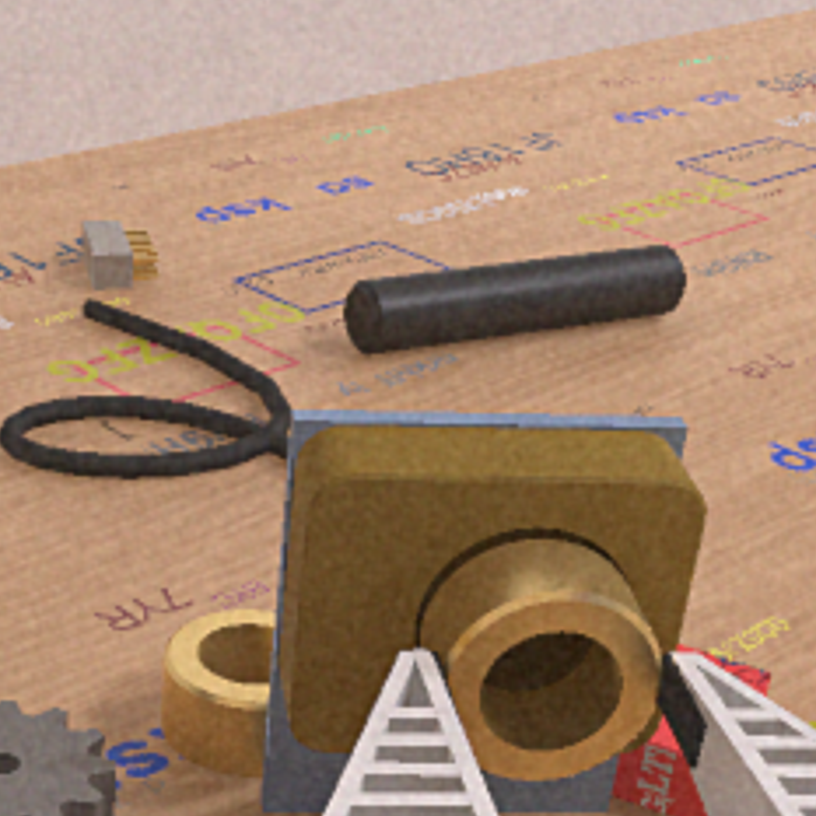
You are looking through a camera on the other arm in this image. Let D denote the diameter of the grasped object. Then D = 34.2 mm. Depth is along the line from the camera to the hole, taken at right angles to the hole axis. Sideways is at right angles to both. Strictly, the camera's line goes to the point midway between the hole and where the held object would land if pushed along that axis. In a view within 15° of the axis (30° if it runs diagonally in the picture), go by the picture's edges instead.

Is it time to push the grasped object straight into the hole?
Yes. It's lined up and straight, so guide it straight in.
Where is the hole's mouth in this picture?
(523, 623)
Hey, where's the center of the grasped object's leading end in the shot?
(527, 634)
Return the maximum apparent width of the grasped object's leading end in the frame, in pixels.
220 px
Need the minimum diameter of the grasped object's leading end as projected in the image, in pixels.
178 px
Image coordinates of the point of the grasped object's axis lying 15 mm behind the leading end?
(549, 687)
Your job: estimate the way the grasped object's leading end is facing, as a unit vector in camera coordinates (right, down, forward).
[-0.05, -0.52, 0.85]
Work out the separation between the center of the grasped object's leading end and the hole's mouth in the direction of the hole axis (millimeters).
3 mm
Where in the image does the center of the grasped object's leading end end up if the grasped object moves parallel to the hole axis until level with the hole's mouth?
(523, 624)
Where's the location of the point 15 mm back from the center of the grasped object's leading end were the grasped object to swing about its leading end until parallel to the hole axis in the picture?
(549, 687)
